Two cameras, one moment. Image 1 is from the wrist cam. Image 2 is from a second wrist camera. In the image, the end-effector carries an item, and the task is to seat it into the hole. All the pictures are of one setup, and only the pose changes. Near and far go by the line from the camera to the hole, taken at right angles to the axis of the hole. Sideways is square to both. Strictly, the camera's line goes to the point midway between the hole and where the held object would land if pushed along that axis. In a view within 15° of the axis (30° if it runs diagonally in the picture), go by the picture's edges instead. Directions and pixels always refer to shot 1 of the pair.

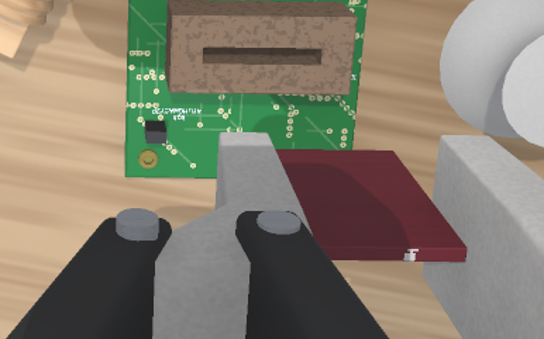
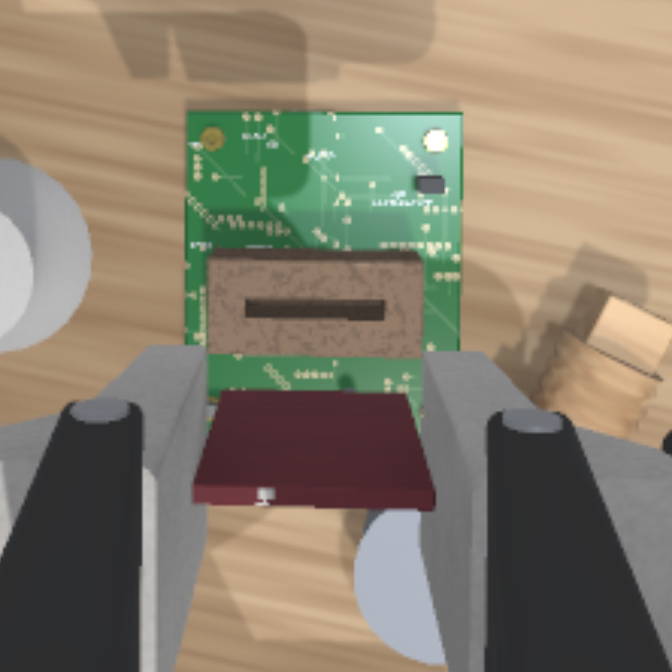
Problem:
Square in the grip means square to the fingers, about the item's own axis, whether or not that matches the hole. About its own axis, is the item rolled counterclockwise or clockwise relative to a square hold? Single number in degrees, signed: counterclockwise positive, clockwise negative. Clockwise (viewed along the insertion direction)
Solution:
0

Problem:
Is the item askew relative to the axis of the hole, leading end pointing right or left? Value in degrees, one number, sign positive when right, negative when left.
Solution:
0

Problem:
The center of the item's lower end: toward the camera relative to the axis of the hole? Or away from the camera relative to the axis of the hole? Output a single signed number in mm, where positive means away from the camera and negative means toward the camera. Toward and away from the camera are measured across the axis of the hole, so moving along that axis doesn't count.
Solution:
0.0
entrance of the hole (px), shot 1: (262,56)
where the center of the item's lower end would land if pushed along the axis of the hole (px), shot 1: (262,56)

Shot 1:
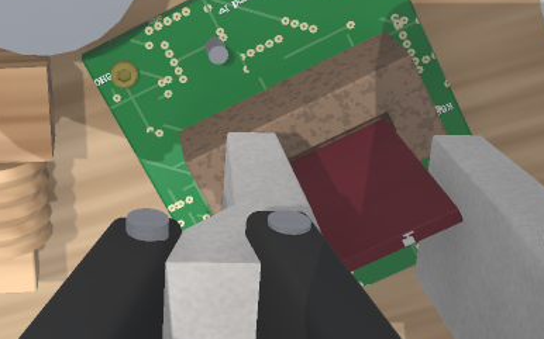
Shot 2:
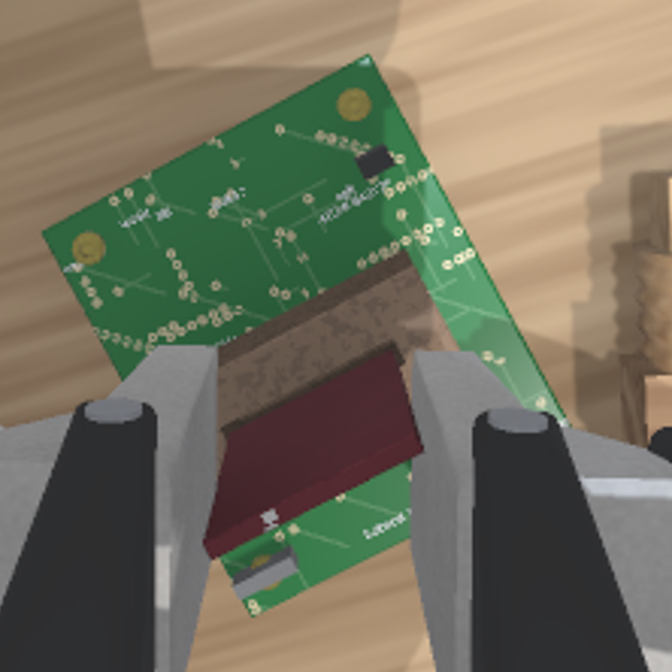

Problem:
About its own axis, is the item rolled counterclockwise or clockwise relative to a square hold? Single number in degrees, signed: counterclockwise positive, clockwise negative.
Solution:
29

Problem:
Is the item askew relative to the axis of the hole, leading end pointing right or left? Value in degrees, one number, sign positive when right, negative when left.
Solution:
0

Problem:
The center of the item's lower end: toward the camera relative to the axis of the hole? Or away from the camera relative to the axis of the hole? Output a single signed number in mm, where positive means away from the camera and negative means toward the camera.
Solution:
-0.3
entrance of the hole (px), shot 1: (318,155)
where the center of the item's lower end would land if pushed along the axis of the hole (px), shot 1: (317,154)
